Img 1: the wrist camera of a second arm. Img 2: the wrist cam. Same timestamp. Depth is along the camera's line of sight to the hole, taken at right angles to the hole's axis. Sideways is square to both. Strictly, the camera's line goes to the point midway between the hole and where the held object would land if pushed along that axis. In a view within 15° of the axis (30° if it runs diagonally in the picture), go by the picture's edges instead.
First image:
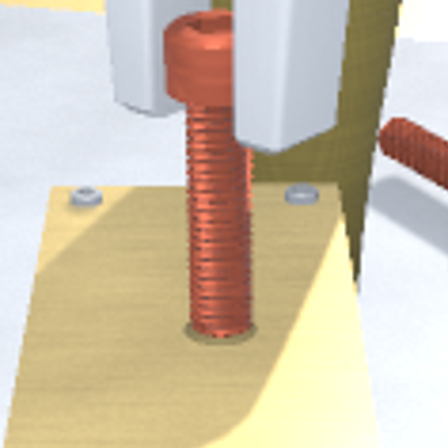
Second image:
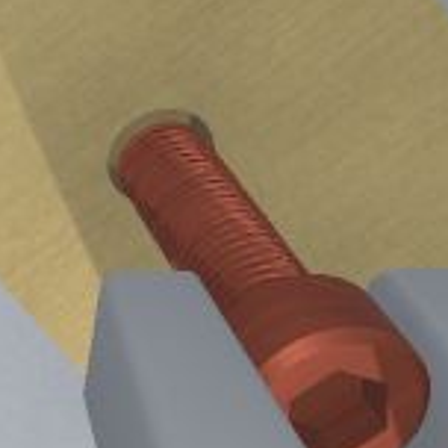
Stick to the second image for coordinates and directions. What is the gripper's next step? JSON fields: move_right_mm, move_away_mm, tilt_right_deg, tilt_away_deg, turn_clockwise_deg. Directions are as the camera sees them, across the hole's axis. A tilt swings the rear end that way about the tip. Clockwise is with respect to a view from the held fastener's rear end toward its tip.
{"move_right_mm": 0.1, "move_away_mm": -0.2, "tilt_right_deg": -1, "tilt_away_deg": 0, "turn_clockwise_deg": 0}
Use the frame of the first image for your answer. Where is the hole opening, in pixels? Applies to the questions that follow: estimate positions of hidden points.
[220, 329]
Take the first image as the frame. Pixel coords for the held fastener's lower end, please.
[221, 324]
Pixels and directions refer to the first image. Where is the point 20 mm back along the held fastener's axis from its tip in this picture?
[219, 175]
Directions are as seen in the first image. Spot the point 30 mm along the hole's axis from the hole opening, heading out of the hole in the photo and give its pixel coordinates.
[219, 101]
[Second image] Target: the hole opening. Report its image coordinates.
[160, 157]
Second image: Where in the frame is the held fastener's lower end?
[162, 162]
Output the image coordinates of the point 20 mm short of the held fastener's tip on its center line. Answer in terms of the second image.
[240, 275]
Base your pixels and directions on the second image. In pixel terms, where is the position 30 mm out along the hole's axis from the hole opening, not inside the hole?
[283, 341]
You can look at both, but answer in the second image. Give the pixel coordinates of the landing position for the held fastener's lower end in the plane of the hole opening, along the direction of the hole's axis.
[160, 159]
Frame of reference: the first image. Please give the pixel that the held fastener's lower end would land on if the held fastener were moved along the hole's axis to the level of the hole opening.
[221, 328]
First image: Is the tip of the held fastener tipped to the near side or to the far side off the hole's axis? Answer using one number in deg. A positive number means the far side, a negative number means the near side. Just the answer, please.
0
